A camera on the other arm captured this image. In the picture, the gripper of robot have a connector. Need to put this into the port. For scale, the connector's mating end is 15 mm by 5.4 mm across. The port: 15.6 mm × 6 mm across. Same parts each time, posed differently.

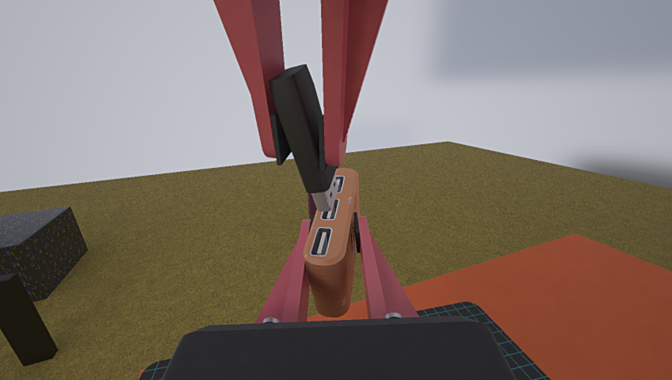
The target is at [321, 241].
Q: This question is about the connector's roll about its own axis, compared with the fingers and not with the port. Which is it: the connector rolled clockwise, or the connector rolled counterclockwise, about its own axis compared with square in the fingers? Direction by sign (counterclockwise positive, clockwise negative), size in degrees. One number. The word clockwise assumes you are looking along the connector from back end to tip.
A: 2
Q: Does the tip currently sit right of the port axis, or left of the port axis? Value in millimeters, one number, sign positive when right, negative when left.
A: 5.1
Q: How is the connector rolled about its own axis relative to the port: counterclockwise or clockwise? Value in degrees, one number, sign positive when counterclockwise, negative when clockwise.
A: -2
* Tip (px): [328, 199]
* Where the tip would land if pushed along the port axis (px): [333, 239]

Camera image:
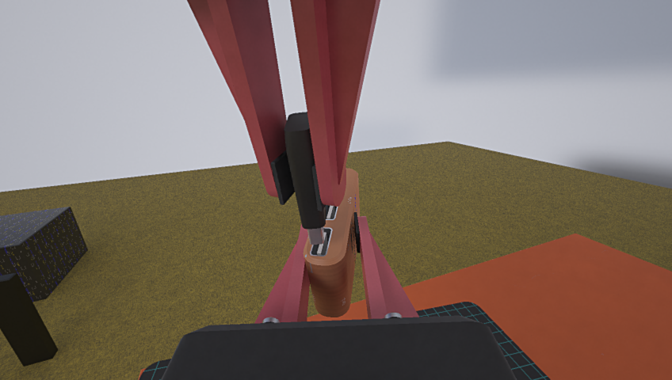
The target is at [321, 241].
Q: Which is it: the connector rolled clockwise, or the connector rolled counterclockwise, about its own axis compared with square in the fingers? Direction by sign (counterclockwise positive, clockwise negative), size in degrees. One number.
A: 22
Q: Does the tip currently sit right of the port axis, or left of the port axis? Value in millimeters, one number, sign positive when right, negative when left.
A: -1.1
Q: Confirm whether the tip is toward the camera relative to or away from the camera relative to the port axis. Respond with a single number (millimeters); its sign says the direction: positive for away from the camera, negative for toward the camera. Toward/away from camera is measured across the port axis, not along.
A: -1.6
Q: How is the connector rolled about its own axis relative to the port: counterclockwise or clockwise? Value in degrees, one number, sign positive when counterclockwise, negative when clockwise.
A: 11
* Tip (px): [317, 231]
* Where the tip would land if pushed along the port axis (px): [319, 244]

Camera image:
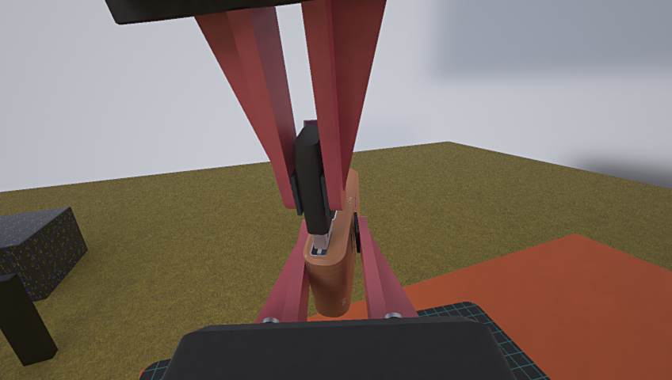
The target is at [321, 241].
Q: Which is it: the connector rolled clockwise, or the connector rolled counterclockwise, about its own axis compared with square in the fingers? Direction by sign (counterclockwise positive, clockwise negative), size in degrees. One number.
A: 0
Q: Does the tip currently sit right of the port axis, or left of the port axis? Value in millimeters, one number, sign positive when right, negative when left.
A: 1.3
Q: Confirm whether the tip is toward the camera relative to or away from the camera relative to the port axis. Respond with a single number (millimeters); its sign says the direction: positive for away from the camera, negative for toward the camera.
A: 0.9
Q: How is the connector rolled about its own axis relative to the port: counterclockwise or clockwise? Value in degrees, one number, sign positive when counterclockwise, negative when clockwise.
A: 0
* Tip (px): [323, 236]
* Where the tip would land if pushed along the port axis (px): [324, 239]

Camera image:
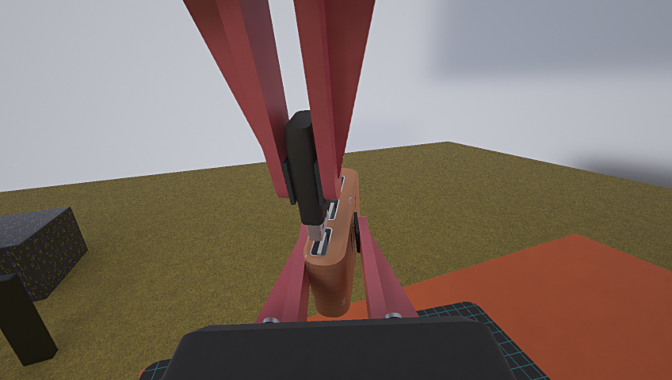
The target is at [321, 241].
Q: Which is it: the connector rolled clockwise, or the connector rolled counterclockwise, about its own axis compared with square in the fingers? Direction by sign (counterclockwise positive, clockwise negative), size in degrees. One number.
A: 0
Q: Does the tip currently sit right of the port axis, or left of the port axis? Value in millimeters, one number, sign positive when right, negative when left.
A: -0.1
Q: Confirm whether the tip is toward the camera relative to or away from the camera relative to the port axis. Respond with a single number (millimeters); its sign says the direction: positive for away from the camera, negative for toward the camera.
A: 0.0
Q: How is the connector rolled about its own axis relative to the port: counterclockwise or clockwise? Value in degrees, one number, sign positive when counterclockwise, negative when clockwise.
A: 0
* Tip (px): [319, 228]
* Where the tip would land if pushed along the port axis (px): [321, 241]

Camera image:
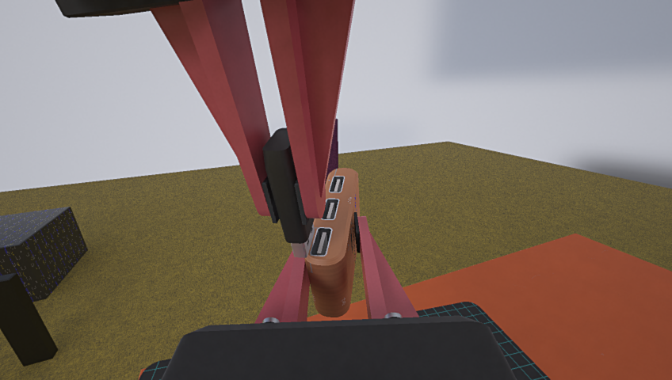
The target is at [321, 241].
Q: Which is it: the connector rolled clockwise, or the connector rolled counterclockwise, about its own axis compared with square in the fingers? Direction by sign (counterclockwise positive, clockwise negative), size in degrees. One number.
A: 1
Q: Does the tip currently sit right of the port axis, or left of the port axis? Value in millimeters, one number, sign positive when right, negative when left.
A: -6.9
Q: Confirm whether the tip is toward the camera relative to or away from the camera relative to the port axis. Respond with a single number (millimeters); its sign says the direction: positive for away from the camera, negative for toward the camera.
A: -3.4
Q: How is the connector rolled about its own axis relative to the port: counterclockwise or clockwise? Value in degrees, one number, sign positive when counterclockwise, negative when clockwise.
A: 1
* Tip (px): [304, 243]
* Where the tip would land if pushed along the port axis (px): [306, 250]

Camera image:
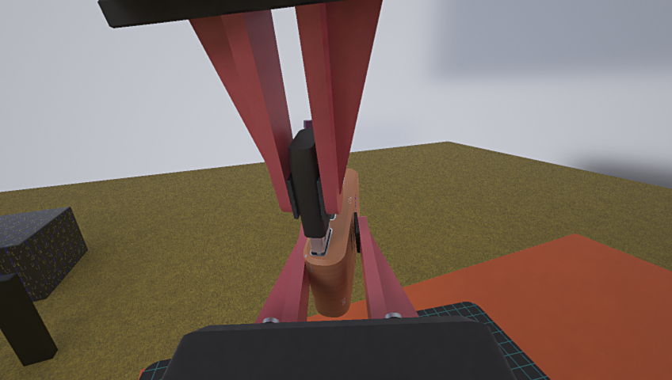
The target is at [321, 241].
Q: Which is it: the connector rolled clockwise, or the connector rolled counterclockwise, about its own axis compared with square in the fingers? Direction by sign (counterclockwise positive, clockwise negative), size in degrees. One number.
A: 0
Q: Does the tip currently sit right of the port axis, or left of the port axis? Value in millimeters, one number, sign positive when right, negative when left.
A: 0.0
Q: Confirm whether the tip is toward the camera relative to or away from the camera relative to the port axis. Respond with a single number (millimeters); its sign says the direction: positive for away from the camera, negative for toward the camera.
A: 0.0
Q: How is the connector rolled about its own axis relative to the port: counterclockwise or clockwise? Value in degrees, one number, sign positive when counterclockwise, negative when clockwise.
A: 0
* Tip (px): [321, 239]
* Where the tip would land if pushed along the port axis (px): [321, 241]

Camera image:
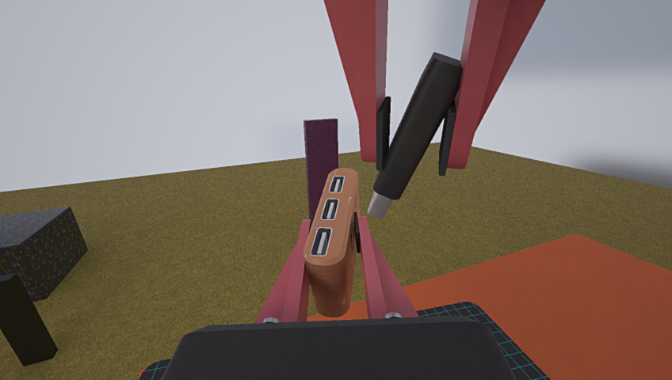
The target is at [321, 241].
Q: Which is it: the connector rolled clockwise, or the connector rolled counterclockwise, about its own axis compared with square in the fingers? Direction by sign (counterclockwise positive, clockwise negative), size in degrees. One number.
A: 1
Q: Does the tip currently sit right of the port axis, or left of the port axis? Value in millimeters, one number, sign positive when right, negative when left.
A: 22.3
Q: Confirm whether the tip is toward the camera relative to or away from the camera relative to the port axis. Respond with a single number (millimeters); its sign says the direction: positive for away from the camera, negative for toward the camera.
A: -9.1
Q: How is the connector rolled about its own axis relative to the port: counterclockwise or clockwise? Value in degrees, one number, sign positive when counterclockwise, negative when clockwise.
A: -9
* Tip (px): [378, 204]
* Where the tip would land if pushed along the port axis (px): [377, 254]

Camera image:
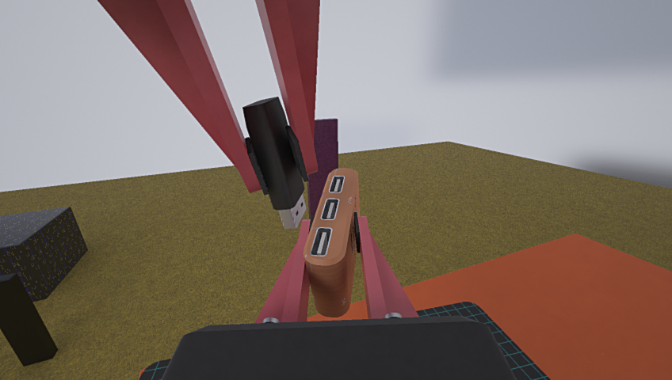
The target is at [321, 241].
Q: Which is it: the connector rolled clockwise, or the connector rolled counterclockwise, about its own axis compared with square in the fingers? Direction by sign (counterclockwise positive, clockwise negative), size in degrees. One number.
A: -28
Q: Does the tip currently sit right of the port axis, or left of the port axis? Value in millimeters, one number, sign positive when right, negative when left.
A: -8.6
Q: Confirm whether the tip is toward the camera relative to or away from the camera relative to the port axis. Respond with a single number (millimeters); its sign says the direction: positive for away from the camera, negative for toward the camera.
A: 3.2
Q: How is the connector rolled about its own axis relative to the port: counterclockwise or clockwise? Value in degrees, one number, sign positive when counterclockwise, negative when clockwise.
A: 0
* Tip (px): [295, 218]
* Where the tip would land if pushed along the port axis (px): [300, 239]
